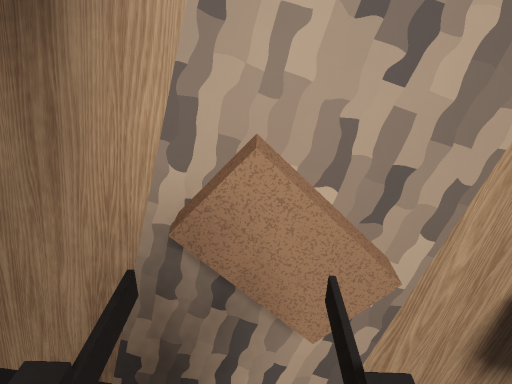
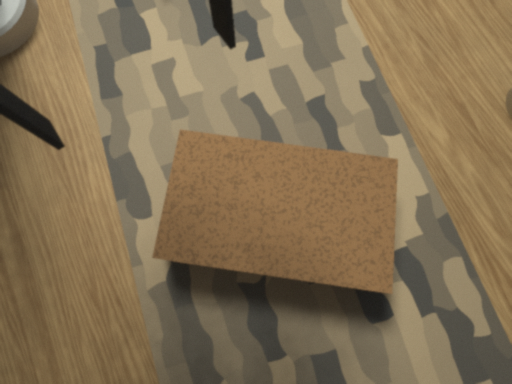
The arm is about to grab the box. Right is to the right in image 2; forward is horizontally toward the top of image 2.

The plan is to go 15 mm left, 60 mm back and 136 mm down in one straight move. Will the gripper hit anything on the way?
Yes
